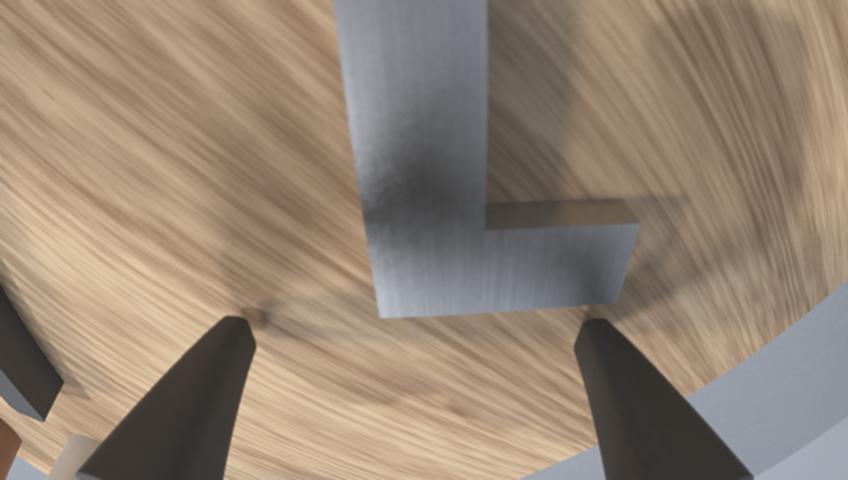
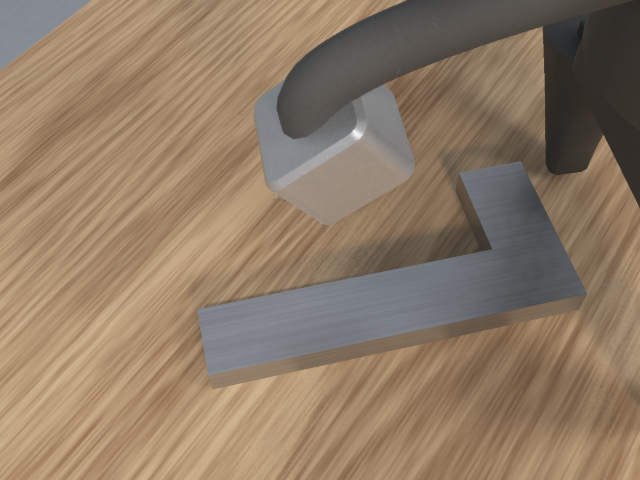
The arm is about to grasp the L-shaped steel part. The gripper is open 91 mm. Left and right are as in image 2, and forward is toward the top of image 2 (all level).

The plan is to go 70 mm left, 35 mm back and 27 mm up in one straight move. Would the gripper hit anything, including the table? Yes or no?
Yes
